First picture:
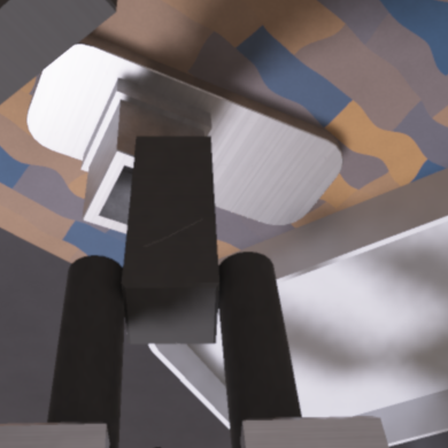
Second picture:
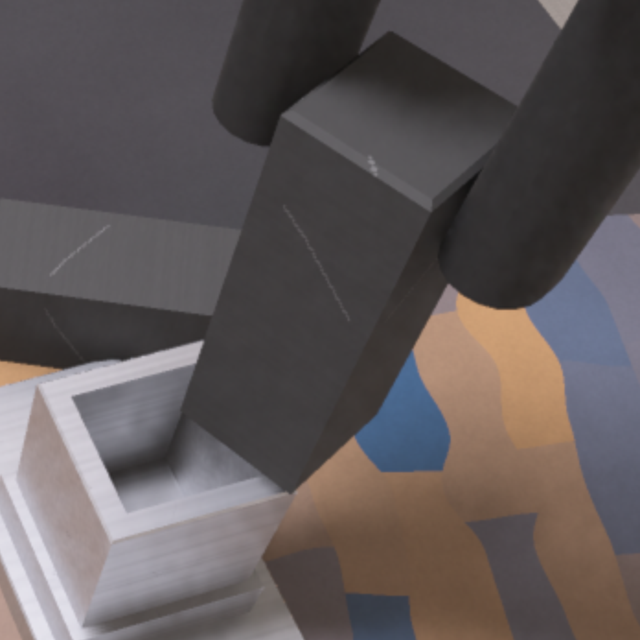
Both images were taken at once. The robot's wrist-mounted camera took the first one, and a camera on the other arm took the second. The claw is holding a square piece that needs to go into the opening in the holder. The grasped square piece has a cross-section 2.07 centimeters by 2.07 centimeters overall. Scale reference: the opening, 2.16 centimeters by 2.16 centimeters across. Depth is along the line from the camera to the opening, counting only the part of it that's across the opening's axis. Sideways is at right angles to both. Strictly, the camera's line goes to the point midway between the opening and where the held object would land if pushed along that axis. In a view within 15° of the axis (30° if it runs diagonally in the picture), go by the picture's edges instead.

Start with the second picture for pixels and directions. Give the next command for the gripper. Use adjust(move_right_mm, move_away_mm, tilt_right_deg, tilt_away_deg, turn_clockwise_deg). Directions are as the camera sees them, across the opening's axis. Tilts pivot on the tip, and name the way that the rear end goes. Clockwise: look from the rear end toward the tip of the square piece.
adjust(-13.9, -10.2, 1, -2, 26)

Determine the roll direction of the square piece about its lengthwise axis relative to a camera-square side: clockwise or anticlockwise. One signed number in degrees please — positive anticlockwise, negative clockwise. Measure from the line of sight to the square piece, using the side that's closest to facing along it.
-20
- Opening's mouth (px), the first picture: (143, 202)
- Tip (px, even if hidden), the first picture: (174, 164)
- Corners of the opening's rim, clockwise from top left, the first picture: (124, 164), (191, 188), (161, 236), (98, 215)
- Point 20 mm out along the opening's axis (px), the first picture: (142, 248)
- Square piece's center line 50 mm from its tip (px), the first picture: (171, 294)
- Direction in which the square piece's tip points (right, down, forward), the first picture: [0.02, -0.67, 0.74]
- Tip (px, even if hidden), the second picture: (276, 416)
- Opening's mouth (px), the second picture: (165, 435)
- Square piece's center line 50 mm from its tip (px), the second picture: (391, 157)
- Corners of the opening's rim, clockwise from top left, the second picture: (70, 396), (201, 361), (262, 475), (126, 513)
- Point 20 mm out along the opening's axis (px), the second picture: (196, 351)
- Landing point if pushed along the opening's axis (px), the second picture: (275, 418)
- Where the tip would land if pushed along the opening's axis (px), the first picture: (174, 163)

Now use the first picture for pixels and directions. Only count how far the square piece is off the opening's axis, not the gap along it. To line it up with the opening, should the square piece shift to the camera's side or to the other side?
the other side

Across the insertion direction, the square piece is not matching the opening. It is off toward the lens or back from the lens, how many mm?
Toward the lens, 14.7 mm.
